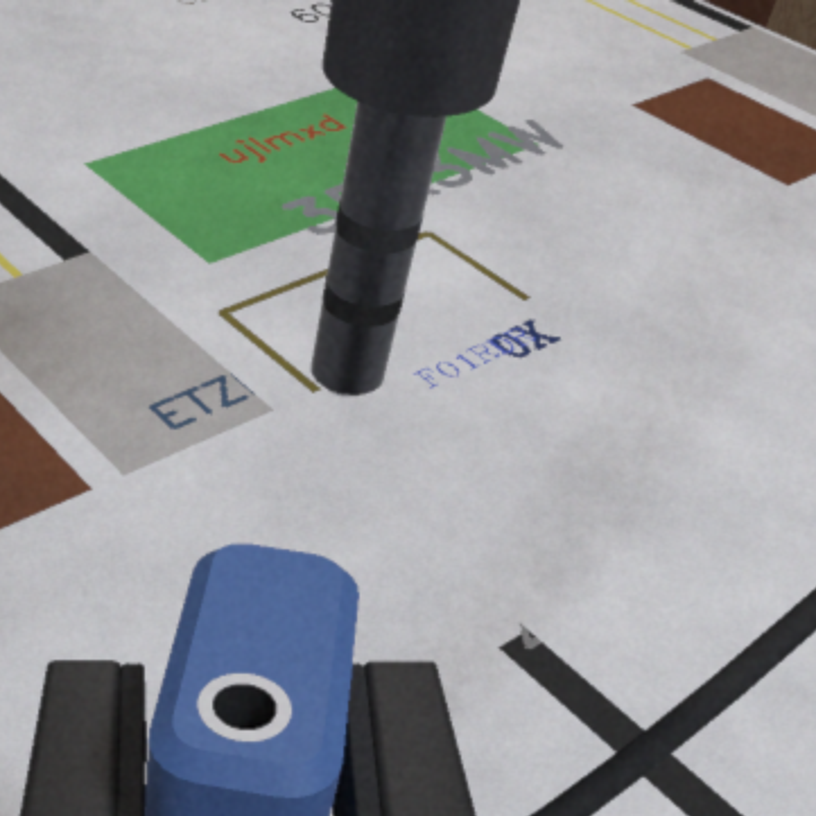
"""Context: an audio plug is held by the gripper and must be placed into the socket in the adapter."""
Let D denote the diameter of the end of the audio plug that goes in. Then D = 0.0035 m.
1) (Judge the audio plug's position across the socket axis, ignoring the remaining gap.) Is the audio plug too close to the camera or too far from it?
Too close
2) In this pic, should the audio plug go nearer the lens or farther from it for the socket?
Farther
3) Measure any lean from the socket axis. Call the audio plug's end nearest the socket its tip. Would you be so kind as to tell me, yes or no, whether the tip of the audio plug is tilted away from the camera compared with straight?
Yes
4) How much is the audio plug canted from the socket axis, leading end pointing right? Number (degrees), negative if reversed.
-1.4
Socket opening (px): (244, 706)
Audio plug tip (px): (345, 380)
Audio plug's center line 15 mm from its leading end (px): (415, 46)
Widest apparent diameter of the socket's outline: 65 px
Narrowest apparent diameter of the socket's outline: 46 px
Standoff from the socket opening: 24.6 mm
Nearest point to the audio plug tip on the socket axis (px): (291, 356)
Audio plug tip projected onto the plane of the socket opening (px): (284, 732)
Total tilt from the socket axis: 7.0°
